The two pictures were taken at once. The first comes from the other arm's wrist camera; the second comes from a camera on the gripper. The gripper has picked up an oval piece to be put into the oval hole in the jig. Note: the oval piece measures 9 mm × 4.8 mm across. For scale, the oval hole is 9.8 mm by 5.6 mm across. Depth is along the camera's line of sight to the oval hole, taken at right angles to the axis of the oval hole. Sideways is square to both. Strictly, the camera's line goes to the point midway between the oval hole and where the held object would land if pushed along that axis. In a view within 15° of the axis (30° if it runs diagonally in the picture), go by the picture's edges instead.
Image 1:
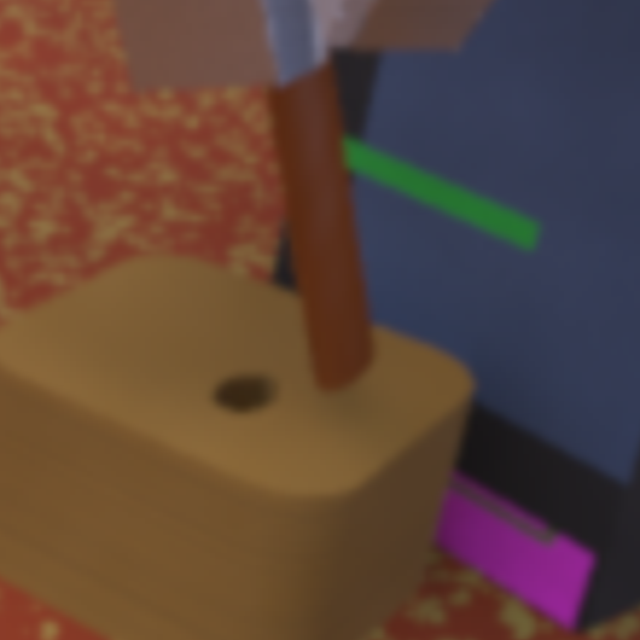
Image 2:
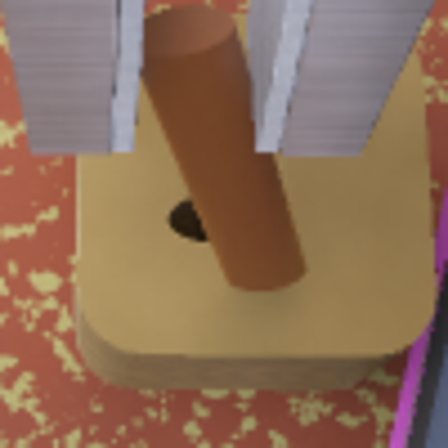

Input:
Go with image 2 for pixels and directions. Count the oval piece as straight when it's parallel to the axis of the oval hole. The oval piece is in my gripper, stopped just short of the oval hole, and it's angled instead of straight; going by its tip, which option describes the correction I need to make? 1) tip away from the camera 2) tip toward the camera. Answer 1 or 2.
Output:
1

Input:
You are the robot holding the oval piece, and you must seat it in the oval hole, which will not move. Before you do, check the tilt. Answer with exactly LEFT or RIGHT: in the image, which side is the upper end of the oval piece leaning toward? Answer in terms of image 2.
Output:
LEFT

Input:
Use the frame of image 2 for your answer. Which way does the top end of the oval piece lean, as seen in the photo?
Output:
Left

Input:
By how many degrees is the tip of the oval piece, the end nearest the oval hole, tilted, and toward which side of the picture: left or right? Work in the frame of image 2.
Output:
20° to the right

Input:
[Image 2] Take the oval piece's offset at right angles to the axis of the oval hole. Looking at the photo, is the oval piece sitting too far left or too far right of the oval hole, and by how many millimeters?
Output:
Too far right, 8 mm

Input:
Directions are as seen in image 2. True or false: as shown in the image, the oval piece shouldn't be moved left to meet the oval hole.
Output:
False

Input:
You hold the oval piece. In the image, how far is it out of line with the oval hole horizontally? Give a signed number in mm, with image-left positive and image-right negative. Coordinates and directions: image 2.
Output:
-8 mm

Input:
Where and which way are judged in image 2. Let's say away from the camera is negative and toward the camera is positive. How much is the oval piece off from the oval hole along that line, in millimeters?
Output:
+4 mm

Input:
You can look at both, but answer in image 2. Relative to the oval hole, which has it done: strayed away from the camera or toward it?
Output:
toward

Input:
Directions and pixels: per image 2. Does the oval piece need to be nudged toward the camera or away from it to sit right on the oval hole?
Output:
Away from it
